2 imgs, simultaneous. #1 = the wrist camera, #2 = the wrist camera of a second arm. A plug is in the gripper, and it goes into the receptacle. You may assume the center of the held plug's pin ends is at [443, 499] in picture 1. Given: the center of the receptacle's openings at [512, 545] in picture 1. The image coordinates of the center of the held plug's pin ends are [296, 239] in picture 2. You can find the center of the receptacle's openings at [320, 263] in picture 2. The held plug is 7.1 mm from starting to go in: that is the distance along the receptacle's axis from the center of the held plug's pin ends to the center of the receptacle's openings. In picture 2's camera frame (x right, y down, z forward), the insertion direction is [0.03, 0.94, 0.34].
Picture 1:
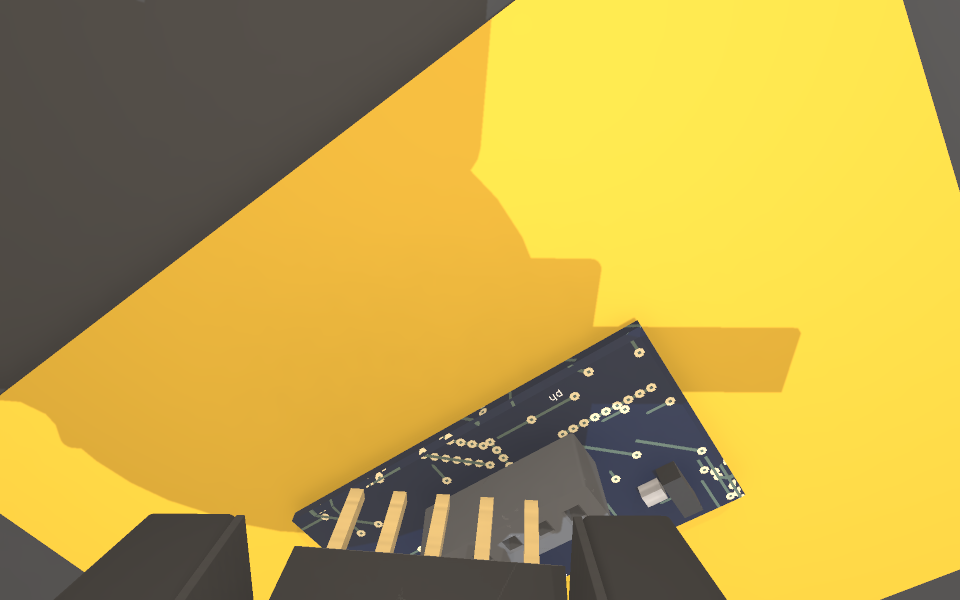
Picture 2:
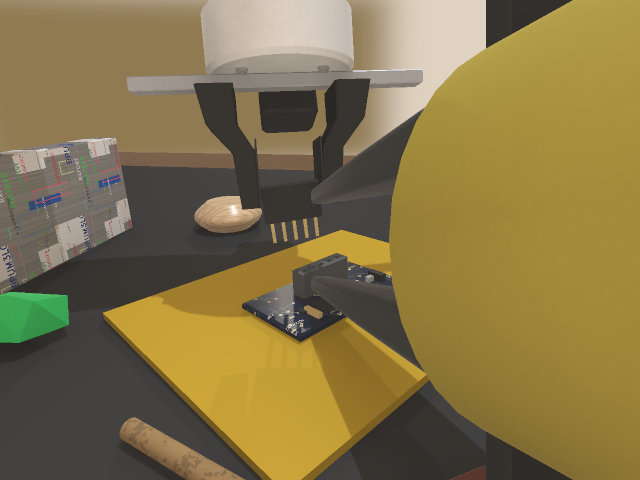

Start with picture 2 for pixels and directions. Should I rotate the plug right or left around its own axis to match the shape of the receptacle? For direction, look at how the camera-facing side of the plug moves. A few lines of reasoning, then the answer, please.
Across its leading end, its midline runs from [273, 242] to [319, 235]
Matched to the receptacle, that would run from [278, 246] to [313, 231]
So it's rolled about 35° left
Final answer: Right
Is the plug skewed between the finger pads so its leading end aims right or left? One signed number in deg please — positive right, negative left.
+5
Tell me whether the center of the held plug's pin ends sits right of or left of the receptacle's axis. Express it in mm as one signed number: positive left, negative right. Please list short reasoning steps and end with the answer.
Leading end at [296, 239], receptacle at [320, 263]
Gap along the axis ≈ 7.1 mm
Pushed straight in, it lands at [297, 252]
Its miss has a component of 23.3 px left
Scale that way ≈ 2.16 px/mm
Offset = 23.3 / 2.16 = 10.8 mm
Final answer: +10.8
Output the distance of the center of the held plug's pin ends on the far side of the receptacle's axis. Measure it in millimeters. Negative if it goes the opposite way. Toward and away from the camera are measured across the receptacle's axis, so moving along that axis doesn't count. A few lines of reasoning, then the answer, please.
Picture 2: leading end at [296, 239], receptacle at [320, 263]
Picture 1: leading end at [443, 499], receptacle at [512, 545]
Let g be the gap along the axis, d the offset away from picture 2's camera, and s the offset to the right in picture 2
s ≈ -10.8 mm
In picture 2 it looks 11.9 mm out along the axis: 0.92 g + 0.39 d + 0.01 s = 11.9
In picture 1 it looks -5.3 mm out along the axis: 0.76 g - 0.64 d + 0.13 s = -5.3
Solving: g = 7.0 mm, d = 14.4 mm
Final answer: +14.4
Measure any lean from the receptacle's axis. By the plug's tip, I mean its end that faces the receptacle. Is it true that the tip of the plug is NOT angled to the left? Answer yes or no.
yes
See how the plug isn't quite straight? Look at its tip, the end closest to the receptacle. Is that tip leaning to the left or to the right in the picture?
Right
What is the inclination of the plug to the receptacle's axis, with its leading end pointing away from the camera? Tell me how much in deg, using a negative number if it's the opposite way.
+1
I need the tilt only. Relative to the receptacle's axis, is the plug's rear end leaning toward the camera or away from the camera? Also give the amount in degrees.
Toward, 1°
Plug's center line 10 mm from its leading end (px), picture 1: [429, 574]
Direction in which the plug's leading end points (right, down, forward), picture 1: [0.08, -0.43, 0.90]
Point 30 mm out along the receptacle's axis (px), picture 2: [318, 198]
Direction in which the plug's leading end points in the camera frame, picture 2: [0.11, 0.93, 0.35]
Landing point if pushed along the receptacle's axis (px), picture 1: [446, 458]
